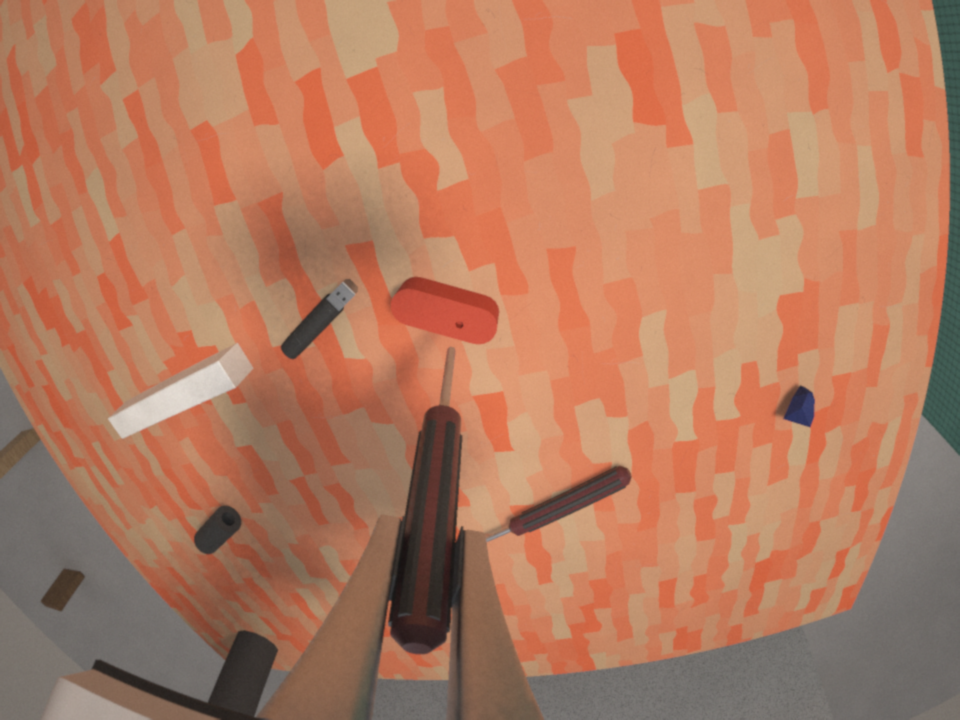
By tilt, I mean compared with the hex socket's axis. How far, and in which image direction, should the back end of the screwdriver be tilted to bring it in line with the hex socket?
4.9° to the left
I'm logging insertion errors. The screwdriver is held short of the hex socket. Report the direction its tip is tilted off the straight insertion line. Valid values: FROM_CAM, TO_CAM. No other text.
TO_CAM
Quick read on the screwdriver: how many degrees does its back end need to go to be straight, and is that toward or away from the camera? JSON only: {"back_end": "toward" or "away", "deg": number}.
{"back_end": "toward", "deg": 2.6}
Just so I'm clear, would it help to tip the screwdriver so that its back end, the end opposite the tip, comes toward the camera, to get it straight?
Yes
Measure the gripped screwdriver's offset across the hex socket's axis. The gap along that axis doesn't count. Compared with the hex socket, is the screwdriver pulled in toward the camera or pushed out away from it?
Pulled in
